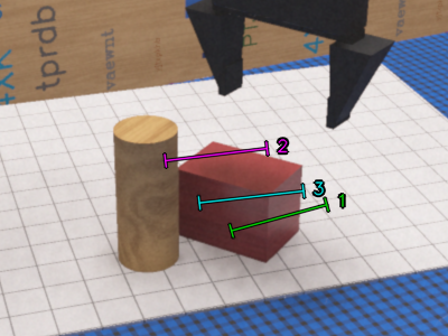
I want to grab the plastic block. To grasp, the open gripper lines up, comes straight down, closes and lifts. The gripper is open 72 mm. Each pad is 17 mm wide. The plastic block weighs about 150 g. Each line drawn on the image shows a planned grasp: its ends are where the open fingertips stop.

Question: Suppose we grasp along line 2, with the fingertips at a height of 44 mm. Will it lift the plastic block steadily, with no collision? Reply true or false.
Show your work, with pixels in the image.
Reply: Open fingertips: (165, 160) and (267, 148)
Way in: clear.
The fingers overlap it by 7 mm from their tips.
They meet a corner or a slope.
That's too steep for friction to hold.
Answer: false
